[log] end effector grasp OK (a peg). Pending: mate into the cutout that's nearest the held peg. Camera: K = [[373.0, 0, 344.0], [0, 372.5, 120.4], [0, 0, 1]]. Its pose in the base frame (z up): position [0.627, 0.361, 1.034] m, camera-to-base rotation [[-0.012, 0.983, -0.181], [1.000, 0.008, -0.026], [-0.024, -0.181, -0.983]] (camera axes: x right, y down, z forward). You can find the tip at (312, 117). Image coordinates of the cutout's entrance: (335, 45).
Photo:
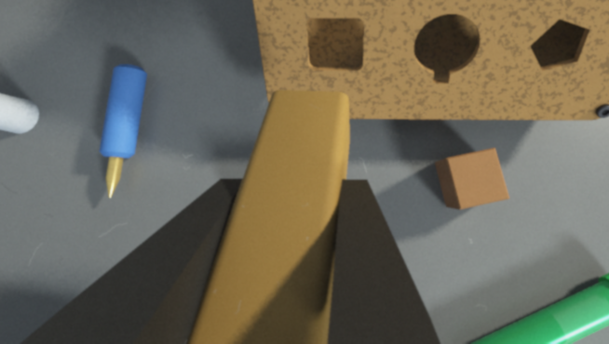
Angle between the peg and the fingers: 26°
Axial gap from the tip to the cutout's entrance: 42.8 mm
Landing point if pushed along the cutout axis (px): (323, 52)
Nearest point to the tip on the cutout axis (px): (328, 109)
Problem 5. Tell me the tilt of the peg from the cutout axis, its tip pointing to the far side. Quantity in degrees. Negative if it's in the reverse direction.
-9
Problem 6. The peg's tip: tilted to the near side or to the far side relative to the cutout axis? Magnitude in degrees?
Near side, 9°
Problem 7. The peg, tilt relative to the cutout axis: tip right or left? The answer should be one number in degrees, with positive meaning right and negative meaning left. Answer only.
2
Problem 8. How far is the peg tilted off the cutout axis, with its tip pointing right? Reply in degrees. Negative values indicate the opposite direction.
2
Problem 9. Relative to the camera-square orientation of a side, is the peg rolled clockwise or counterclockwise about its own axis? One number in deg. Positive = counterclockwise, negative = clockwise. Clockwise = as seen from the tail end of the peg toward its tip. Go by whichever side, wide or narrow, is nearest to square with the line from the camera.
13
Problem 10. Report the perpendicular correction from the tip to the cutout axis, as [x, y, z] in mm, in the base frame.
[-1.9, 4.4, 2.0]
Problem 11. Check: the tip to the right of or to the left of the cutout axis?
Left
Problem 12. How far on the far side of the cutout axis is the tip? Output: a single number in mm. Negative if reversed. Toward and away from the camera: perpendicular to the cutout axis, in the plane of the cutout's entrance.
3.4
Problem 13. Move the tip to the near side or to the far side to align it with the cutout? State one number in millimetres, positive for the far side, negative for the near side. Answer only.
-3.4
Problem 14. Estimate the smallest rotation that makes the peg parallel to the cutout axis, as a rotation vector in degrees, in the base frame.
[-2, -8, 2]
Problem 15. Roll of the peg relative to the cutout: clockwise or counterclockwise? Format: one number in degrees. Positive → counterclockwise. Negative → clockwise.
1
